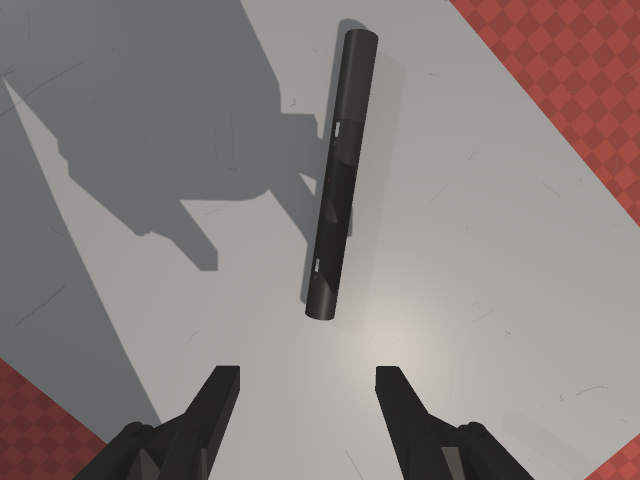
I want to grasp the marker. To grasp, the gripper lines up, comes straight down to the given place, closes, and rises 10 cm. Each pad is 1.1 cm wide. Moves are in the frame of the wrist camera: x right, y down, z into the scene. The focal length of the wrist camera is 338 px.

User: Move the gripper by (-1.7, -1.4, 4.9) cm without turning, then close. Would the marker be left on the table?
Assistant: Yes.

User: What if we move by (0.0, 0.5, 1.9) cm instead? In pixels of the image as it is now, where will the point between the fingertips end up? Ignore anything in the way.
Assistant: (309, 372)

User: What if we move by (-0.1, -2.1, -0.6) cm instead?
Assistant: (305, 327)

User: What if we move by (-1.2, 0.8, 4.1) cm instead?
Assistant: (287, 360)

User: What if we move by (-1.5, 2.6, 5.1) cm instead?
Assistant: (284, 387)
